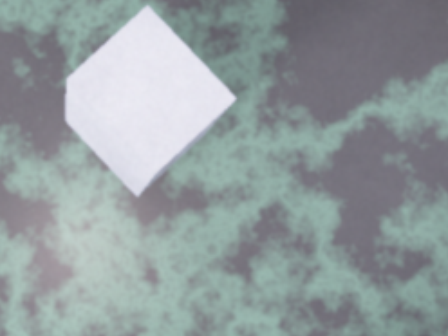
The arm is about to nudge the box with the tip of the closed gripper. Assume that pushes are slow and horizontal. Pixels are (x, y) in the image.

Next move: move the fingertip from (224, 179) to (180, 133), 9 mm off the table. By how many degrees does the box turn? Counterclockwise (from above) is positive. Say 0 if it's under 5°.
17
